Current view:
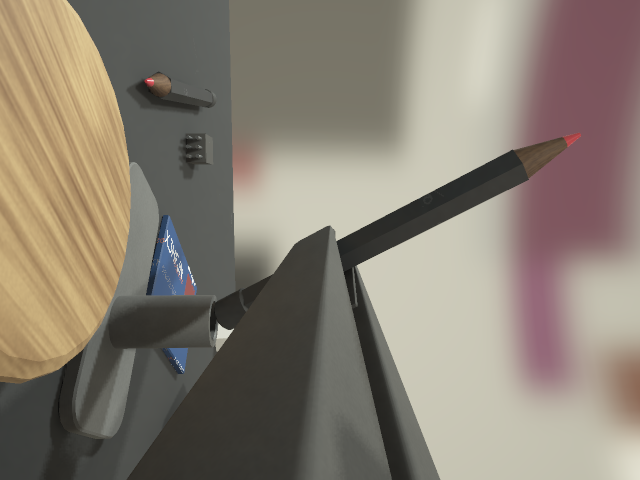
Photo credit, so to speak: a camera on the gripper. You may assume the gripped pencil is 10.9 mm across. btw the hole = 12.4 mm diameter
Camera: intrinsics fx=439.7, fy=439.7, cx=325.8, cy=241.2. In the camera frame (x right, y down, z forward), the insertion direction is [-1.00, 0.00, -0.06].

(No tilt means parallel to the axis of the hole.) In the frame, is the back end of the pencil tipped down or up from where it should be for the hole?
up
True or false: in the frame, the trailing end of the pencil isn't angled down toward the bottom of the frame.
True
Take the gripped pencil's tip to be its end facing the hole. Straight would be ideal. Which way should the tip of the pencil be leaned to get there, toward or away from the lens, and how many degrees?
Toward the lens, 24°
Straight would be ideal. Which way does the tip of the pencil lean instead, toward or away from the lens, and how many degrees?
Away from the lens, 24°
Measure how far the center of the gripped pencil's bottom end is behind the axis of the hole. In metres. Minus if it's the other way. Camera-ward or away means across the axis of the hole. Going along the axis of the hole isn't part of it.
0.0017
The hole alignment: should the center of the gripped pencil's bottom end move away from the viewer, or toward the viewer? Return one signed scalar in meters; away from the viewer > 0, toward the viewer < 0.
-0.0017
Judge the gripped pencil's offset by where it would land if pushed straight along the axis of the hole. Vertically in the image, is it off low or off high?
High
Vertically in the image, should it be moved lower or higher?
Lower
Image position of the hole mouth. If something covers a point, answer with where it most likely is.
[213, 320]
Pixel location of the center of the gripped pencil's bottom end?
[222, 316]
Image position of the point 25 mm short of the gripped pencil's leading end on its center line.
[283, 285]
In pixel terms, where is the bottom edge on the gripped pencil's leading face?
[226, 328]
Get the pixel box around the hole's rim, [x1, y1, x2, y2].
[210, 302, 217, 339]
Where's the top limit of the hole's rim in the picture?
[214, 302]
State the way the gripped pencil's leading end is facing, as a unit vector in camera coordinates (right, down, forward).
[-0.86, 0.45, 0.24]
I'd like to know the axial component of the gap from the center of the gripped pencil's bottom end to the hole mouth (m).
0.0026
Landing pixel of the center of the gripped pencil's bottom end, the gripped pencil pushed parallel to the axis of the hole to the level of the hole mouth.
[214, 316]
